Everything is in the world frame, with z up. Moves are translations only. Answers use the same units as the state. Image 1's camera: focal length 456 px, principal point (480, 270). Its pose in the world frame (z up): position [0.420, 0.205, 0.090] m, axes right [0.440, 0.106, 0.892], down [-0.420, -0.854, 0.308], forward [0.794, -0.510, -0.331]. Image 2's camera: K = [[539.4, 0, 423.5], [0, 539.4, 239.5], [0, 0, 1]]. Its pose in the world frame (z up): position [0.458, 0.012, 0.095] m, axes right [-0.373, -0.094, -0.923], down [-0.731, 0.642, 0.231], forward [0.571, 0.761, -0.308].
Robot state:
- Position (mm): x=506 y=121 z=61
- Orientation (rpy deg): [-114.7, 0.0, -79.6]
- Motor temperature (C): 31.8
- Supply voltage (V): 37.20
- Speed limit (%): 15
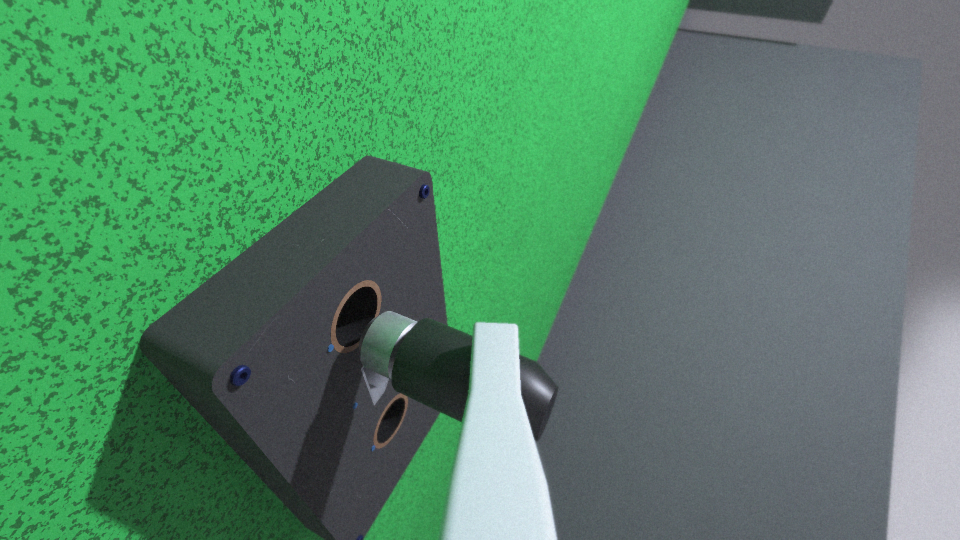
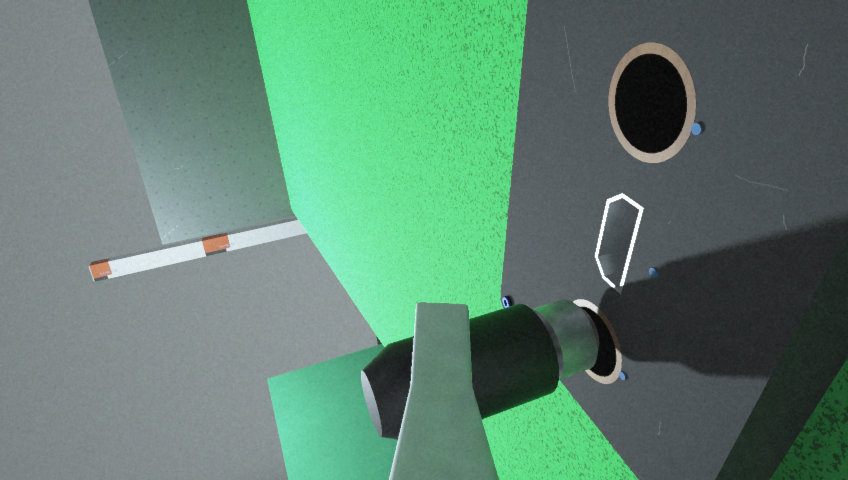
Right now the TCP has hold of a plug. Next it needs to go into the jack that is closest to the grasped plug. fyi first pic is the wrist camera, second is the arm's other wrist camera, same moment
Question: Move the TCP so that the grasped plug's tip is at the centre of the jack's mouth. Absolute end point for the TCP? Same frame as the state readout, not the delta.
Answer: x=505 y=127 z=57
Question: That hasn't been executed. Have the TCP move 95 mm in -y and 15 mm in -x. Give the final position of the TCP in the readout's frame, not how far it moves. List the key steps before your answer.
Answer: Now at x=506 y=121 z=61
Move by x=-15 y=-95 z=0
x: 506 - 15 = 491
y: 121 - 95 = 26
z: 61 + 0 = 61
Answer: x=491 y=26 z=61
